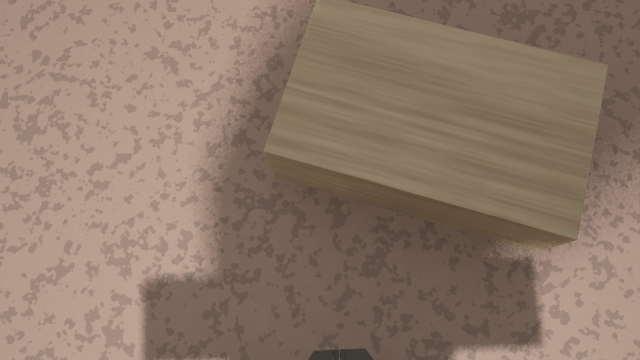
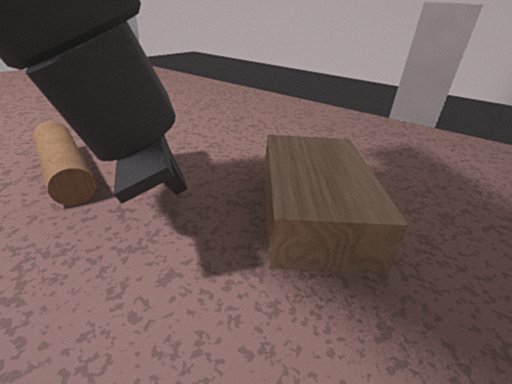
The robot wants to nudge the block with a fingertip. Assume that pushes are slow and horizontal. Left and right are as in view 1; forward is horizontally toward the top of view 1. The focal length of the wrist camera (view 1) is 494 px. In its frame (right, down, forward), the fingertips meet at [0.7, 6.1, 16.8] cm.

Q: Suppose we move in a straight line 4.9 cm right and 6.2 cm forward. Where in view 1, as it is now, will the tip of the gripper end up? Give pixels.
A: [472, 181]

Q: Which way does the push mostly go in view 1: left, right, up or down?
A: up

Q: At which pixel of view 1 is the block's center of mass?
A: [429, 124]

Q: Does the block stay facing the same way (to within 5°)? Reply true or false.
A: false

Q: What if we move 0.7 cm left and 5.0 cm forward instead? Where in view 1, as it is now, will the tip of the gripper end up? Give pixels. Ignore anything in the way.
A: [319, 214]

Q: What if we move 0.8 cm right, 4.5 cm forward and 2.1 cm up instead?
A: [364, 216]
